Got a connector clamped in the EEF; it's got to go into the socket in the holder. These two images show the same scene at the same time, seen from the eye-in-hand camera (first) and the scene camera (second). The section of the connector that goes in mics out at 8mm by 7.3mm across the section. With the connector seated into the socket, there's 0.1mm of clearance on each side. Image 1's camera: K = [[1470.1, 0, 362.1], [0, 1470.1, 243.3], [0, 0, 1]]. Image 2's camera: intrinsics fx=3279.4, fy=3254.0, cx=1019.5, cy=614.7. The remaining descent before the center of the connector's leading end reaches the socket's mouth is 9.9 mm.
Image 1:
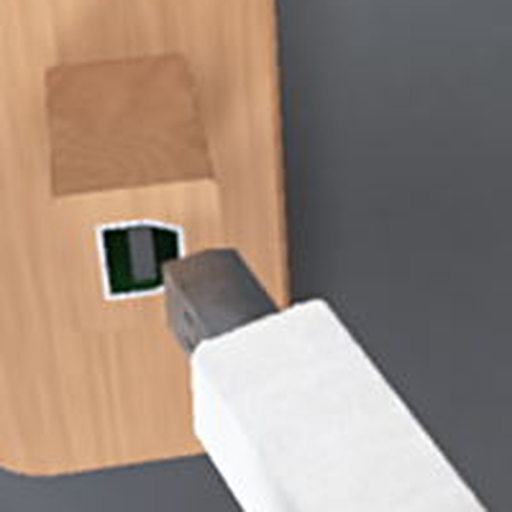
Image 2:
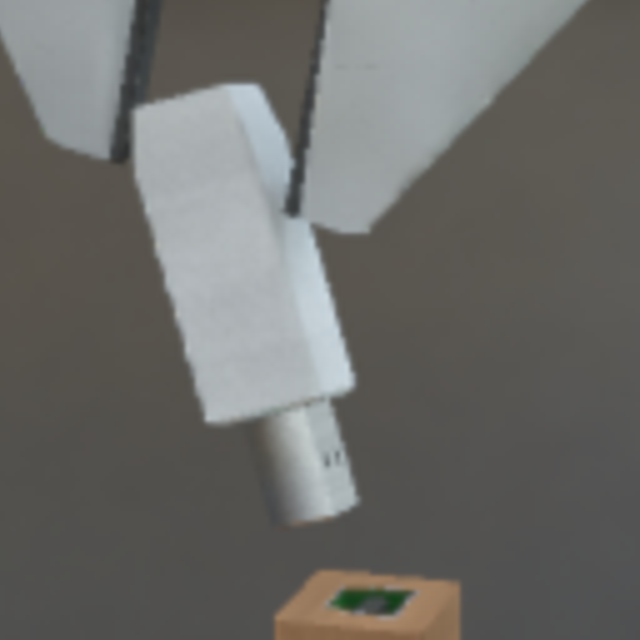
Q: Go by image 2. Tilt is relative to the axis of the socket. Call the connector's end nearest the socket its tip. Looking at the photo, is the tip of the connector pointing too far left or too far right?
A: It's pointing too far right.

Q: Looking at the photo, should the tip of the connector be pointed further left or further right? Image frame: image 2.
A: It should be pointed further left.

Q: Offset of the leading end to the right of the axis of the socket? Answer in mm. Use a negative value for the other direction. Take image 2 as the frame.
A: -6

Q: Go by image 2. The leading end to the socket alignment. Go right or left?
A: right

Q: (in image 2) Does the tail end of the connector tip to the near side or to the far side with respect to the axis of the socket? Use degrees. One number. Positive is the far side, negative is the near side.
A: +14

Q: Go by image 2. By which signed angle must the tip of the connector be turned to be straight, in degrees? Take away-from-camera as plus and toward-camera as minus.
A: +14°

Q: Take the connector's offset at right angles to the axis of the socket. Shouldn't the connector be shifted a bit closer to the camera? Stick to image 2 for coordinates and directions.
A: No

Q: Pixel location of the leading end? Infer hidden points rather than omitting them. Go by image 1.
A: (199, 280)

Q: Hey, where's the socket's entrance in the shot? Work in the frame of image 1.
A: (142, 258)

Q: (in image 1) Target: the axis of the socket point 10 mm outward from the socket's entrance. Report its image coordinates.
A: (151, 317)

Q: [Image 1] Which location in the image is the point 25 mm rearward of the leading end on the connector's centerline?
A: (329, 467)

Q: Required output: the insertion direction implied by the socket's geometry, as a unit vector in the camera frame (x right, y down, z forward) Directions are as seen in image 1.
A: [-0.20, -0.56, 0.81]

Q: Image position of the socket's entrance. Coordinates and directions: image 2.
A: (369, 601)

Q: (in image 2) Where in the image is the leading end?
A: (314, 519)

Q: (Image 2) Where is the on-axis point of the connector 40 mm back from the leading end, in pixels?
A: (208, 147)

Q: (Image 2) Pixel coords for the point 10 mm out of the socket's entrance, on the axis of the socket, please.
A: (369, 512)

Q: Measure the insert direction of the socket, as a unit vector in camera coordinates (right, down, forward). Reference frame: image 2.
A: [-0.06, 0.94, 0.34]

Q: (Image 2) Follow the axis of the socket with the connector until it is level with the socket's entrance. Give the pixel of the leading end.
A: (315, 607)

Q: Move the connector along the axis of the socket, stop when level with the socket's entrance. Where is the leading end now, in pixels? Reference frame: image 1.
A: (187, 222)

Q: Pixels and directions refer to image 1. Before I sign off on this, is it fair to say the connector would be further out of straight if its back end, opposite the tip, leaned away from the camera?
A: Yes

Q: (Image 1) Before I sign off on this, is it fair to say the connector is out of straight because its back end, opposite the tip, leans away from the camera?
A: Yes
